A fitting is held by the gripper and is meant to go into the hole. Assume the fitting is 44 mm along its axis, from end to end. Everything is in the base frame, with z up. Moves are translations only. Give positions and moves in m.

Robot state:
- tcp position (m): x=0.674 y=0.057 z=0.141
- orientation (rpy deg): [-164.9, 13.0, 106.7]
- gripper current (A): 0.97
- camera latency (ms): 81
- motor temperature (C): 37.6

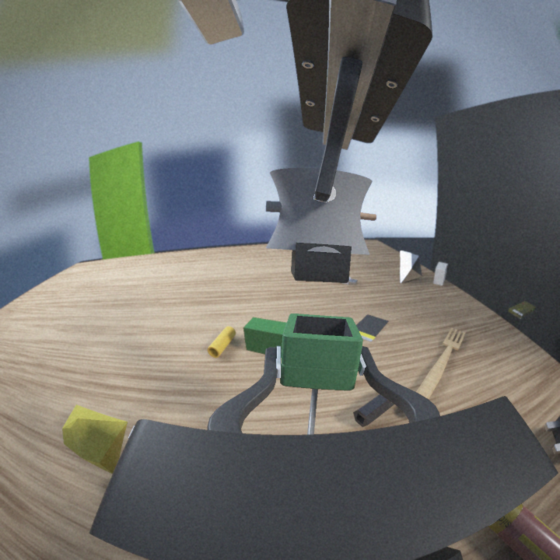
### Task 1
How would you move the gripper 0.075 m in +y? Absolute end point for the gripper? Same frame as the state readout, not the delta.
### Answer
x=0.674 y=0.132 z=0.141
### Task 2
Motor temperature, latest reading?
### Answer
37.6 C
